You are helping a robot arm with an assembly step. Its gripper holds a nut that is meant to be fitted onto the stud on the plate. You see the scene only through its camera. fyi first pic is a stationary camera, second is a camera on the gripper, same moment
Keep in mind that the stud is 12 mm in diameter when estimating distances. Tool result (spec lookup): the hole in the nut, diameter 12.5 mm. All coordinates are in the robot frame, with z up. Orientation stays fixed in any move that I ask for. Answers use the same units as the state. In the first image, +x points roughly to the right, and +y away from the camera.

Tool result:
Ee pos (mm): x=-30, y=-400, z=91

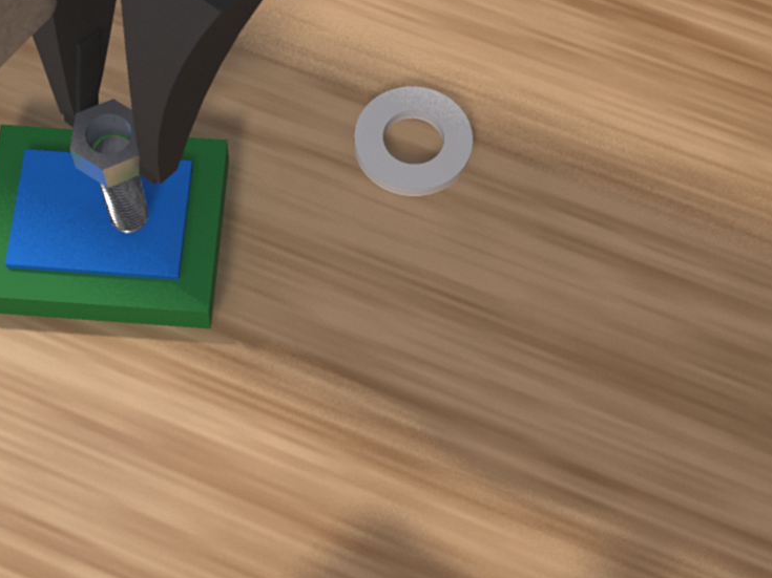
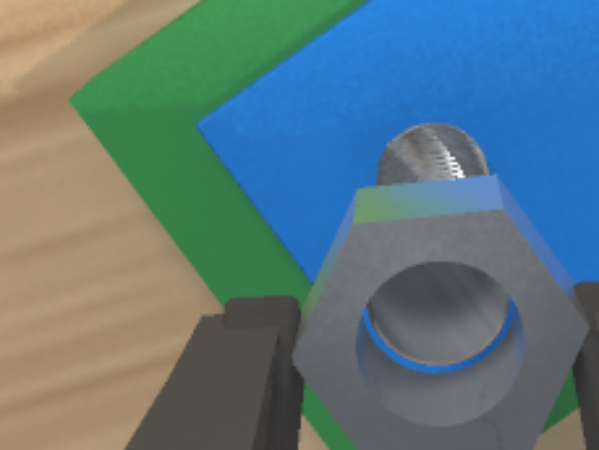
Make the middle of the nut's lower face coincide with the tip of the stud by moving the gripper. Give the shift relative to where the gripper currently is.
x=0, y=0, z=0
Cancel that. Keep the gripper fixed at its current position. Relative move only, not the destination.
x=0, y=0, z=0
